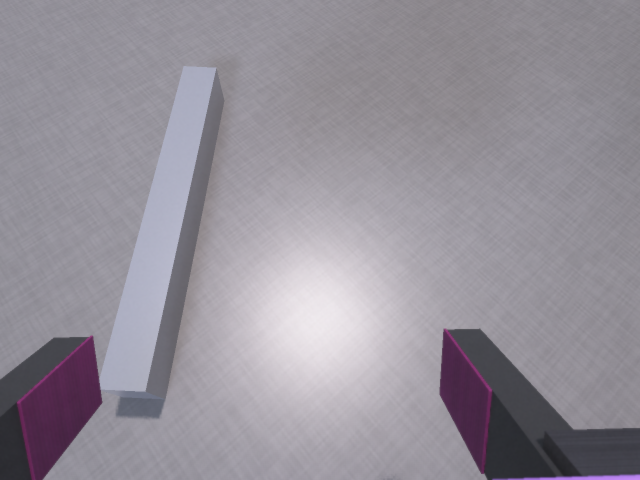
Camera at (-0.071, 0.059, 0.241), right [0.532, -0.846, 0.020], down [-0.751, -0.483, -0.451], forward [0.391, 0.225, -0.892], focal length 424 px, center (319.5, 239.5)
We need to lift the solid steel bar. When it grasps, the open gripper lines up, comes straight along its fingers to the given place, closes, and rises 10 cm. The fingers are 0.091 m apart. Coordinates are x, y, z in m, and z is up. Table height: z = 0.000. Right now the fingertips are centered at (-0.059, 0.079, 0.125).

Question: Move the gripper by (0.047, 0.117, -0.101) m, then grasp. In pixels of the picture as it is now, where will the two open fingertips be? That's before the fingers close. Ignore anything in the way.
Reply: (89, 218) and (246, 216)

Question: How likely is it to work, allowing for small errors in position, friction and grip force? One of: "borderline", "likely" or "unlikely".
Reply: borderline

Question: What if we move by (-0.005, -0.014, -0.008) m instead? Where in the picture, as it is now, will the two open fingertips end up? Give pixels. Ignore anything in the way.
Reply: (135, 420) and (472, 411)

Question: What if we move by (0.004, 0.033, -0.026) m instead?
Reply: (69, 318) and (338, 312)

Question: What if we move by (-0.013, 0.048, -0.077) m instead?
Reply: (74, 365) and (282, 361)
